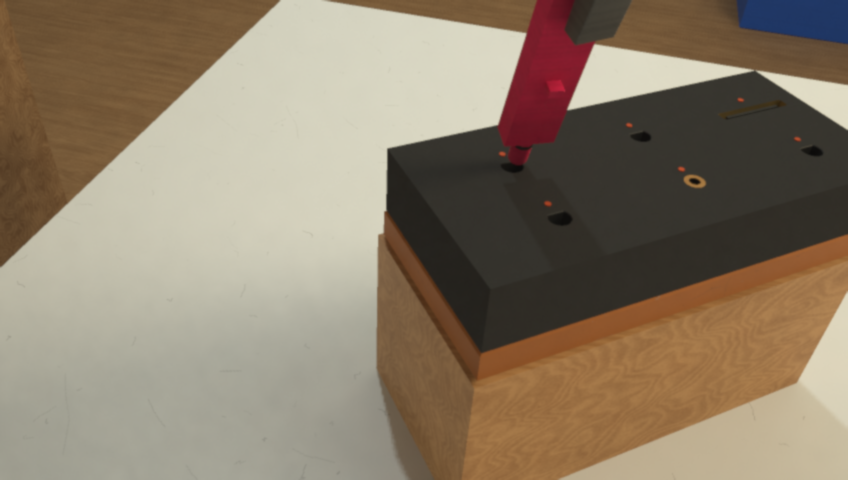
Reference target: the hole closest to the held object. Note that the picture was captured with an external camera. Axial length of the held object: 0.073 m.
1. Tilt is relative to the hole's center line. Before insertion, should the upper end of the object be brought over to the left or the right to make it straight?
left

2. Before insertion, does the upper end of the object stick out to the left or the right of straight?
right

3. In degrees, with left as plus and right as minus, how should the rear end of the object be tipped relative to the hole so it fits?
+8°

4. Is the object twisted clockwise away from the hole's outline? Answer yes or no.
Yes

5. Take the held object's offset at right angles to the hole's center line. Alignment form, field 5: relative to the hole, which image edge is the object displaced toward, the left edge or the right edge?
Right edge

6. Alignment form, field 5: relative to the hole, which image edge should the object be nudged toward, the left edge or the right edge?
Left edge

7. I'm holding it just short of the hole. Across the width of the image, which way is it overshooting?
To the right.

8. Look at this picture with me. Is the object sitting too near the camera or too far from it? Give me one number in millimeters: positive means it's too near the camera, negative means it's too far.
-1 mm

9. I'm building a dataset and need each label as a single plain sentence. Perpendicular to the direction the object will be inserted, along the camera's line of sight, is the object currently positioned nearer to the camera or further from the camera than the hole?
It is positioned further from the camera.

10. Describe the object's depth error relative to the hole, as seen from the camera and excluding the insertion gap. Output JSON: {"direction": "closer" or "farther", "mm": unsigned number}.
{"direction": "farther", "mm": 1}

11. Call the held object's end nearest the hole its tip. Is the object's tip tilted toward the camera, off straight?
No.
